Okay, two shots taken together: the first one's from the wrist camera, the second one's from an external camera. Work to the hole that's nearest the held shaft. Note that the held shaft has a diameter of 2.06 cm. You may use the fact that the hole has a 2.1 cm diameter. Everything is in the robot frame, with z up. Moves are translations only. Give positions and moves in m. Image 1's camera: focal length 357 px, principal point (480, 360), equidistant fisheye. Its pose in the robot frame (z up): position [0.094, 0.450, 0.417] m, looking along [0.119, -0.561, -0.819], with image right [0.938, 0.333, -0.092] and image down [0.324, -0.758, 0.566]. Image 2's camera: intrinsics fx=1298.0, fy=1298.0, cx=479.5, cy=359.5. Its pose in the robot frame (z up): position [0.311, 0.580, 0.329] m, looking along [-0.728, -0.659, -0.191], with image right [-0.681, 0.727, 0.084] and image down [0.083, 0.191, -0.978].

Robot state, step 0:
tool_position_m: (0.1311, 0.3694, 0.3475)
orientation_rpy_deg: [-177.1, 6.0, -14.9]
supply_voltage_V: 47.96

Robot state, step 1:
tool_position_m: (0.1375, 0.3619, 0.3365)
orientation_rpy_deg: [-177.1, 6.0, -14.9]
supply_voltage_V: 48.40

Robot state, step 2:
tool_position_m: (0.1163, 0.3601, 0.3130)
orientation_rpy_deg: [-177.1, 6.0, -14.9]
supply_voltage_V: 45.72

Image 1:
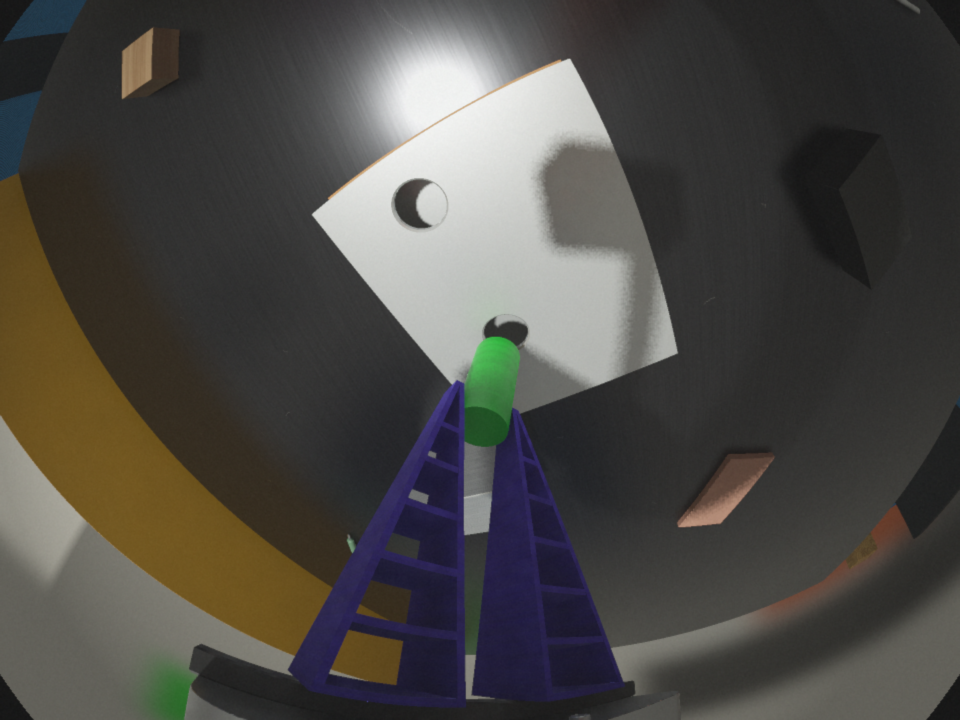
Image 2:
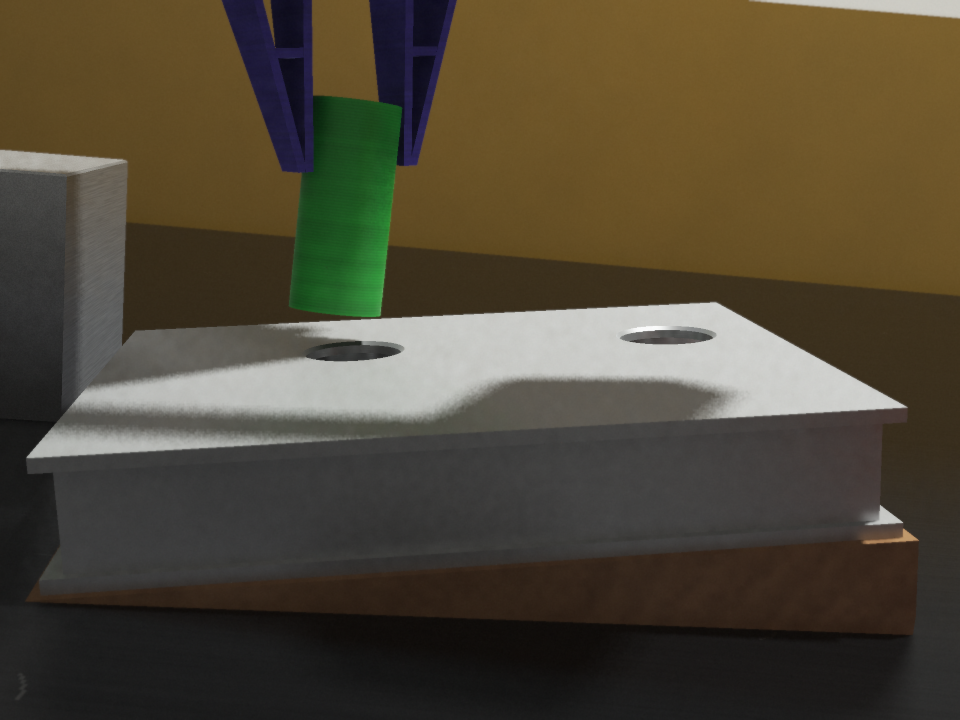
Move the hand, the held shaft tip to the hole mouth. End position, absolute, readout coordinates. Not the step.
(0.1171, 0.3681, 0.3054)

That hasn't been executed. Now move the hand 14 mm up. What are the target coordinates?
(0.1163, 0.3601, 0.3270)
